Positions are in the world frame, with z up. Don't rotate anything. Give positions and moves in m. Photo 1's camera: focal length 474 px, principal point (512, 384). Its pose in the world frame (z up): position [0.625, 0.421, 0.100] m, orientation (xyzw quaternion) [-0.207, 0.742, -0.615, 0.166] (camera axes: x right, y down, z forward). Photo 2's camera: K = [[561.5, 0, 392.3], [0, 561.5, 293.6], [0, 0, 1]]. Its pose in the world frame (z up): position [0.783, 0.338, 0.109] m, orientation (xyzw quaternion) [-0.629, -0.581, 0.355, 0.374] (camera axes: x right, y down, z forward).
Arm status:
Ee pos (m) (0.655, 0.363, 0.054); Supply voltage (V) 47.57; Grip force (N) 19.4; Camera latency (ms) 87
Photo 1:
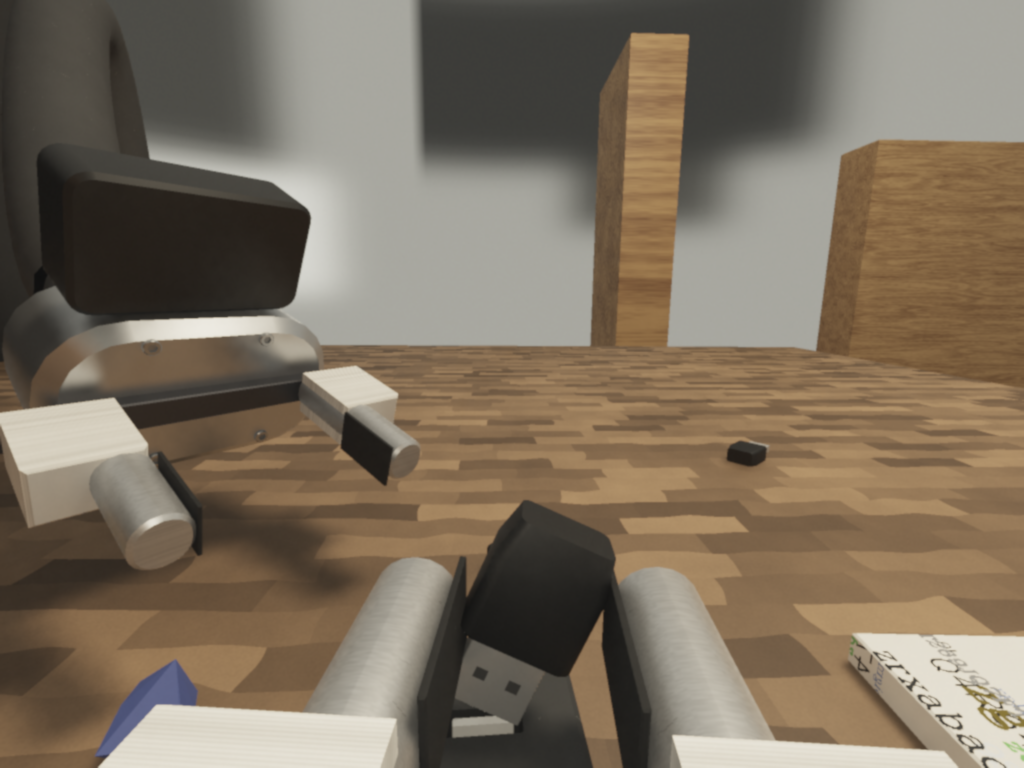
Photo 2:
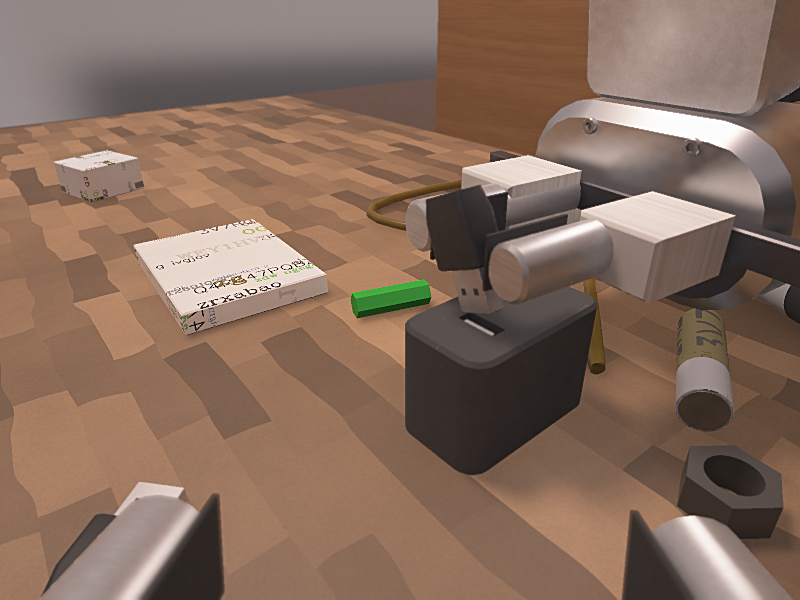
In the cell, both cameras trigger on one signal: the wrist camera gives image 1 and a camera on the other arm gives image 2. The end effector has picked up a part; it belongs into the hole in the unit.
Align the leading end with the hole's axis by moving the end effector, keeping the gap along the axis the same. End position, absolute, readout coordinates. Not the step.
(0.655, 0.363, 0.054)
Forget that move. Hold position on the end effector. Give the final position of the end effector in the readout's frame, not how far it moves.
(0.655, 0.363, 0.054)
